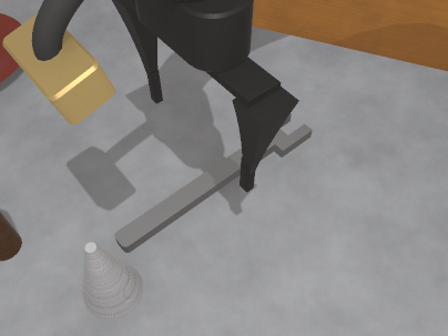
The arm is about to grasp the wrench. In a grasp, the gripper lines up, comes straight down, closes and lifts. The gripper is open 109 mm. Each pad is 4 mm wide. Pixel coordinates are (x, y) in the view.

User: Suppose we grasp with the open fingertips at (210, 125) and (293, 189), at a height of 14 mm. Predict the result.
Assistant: The fingers miss it, and close on air.
